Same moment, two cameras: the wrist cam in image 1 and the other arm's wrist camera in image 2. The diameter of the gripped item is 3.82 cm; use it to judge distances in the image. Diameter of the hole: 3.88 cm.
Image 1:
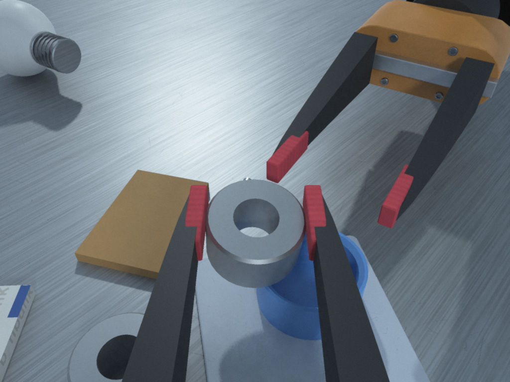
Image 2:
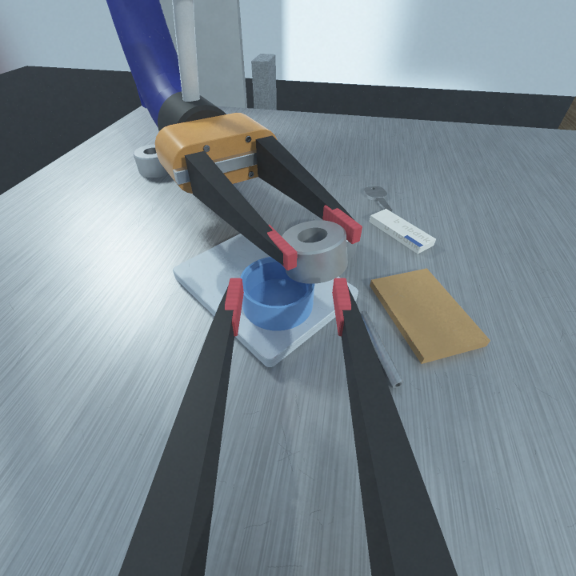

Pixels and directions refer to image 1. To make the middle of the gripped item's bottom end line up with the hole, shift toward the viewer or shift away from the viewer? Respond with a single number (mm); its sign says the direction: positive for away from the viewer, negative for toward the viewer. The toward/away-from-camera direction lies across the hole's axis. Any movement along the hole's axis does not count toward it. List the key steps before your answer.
Image 1: leading end at x=252, y=245, hole at x=312, y=264
Image 2: leading end at x=316, y=264, hole at x=277, y=280
Let g be the gap along the axis, d the offset away from image 1's camera, and s the offset to the right in image 1
s ≈ -24.8 mm
In image 1 it looks 4.0 mm out along the axis: 0.63 g + 0.77 d + 0.08 s = 4.0
In image 2 it looks 8.8 mm out along the axis: 0.73 g - 0.63 d - 0.28 s = 8.8
Solving: g = 5.4 mm, d = 3.3 mm
Final answer: -3.3
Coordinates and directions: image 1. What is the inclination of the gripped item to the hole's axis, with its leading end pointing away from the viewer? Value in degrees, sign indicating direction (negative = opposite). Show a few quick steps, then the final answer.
If it were straight, the gripped item would be seen about 41° from end-on
It's seen about 30° from end-on
Its tail end leans 41 - 30 = 11° toward the viewer, so its leading end points away from the viewer
Final answer: 11
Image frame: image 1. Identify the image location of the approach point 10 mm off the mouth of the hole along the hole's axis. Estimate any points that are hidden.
x=314, y=248
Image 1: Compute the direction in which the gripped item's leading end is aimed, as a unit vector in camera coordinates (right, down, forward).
[-0.07, 0.59, 0.80]
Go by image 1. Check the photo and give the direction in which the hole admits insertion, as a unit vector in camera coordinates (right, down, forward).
[0.00, 0.74, 0.68]
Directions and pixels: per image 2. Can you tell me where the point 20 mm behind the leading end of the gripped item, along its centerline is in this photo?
x=312, y=235
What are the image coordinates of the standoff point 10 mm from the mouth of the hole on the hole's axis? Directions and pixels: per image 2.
x=276, y=267
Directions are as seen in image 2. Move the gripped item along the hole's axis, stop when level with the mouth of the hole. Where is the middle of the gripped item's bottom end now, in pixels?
x=315, y=271
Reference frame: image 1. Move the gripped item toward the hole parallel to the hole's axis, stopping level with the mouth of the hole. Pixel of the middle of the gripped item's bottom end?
x=252, y=253
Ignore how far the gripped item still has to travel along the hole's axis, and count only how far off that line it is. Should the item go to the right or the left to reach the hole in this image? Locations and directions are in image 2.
The left
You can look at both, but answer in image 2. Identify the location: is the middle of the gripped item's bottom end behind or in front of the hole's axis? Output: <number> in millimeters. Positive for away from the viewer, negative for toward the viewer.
8.9
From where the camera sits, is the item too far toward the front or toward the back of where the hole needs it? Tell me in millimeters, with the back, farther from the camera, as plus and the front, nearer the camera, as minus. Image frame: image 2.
+8.9 mm
